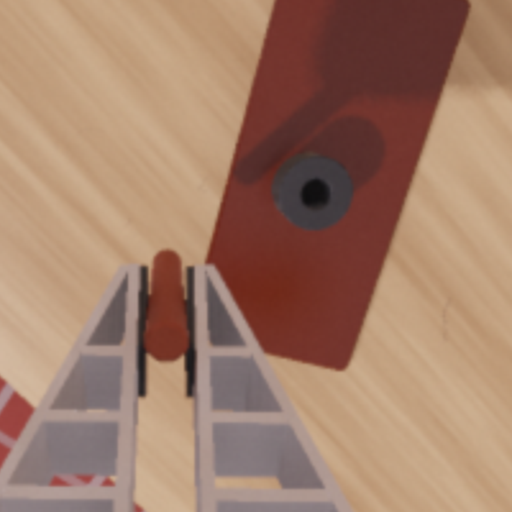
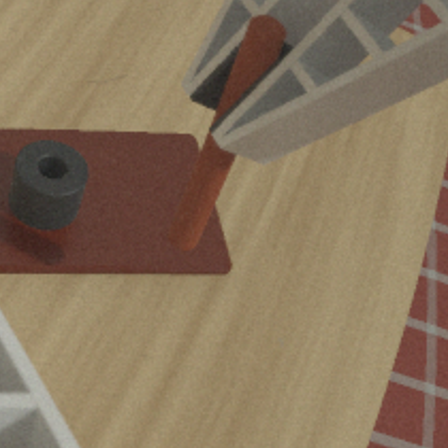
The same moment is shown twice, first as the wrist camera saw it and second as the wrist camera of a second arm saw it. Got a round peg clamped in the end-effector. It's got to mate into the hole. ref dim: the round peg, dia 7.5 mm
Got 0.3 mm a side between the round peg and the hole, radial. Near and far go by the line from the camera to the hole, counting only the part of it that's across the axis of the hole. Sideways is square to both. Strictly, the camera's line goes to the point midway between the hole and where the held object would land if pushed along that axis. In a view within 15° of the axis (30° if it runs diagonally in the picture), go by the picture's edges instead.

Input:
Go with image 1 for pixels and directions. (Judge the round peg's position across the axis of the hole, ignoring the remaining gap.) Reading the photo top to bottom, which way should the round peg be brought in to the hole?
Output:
Toward the top
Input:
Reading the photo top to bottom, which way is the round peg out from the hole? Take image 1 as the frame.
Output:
Toward the bottom
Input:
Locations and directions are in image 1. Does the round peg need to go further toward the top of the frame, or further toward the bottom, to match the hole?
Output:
Further toward the top
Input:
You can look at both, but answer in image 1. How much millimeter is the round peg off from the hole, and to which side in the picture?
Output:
39.9 mm to the left
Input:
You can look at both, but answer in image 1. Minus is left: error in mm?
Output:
-39.9 mm
